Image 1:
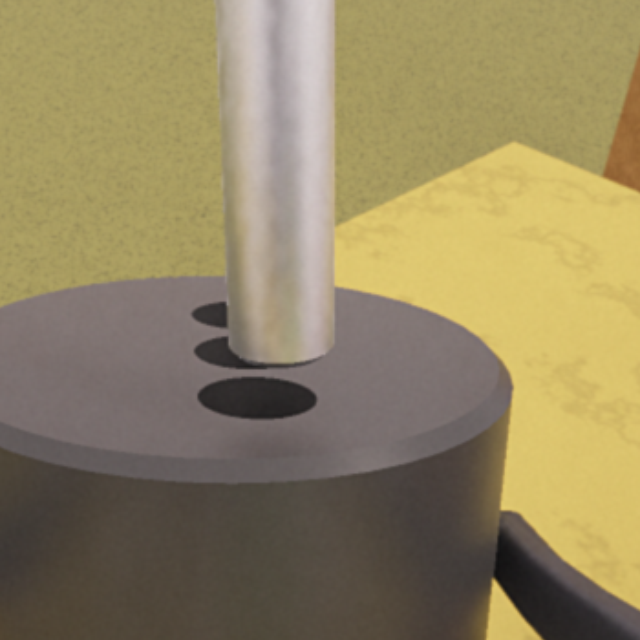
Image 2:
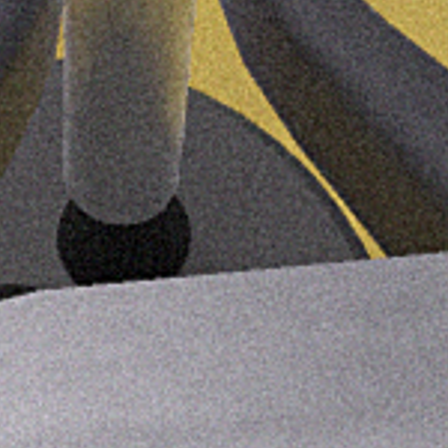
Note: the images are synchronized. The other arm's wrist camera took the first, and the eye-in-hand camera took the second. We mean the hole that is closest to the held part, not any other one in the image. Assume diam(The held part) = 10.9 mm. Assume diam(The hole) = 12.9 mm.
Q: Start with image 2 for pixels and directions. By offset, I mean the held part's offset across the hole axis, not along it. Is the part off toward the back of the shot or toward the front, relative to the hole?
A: Toward the back
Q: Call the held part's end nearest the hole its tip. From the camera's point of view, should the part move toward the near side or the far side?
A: Toward the near side.
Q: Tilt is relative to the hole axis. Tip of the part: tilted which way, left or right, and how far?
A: 5.3° to the left
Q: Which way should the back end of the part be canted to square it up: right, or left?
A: It should be canted left.
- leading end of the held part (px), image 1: (281, 351)
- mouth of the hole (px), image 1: (257, 397)
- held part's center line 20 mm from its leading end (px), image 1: (277, 161)
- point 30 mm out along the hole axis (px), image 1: (265, 114)
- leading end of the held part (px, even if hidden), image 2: (121, 174)
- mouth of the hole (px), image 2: (123, 235)
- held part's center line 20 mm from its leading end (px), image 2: (126, 69)
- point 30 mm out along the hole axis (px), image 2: (98, 84)
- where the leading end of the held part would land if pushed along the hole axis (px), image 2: (125, 202)
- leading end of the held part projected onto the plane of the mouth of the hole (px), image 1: (279, 405)
